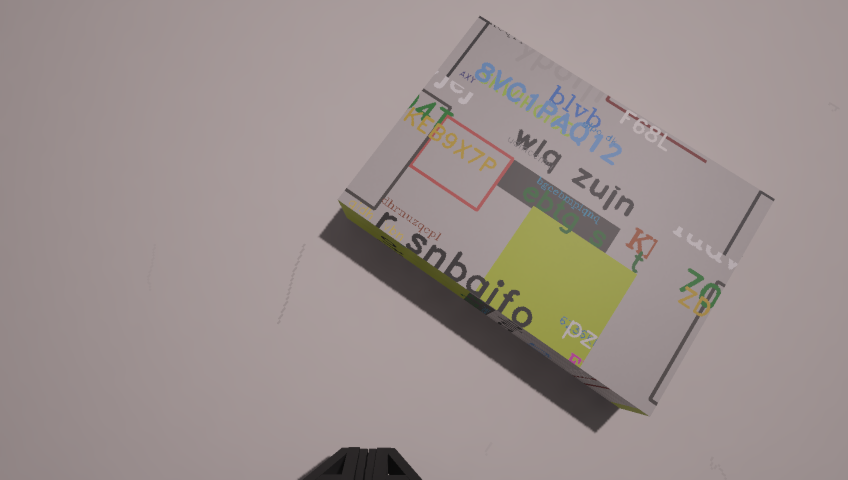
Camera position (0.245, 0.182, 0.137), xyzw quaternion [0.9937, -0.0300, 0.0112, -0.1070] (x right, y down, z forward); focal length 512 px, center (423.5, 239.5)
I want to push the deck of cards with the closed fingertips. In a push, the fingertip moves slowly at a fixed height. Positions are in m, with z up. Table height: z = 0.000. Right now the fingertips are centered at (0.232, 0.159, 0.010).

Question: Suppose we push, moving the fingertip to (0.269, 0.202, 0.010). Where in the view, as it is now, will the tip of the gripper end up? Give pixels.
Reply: (505, 262)

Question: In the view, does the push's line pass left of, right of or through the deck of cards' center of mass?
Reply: Through it

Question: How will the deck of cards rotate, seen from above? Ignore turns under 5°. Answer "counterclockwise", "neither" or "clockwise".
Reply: neither
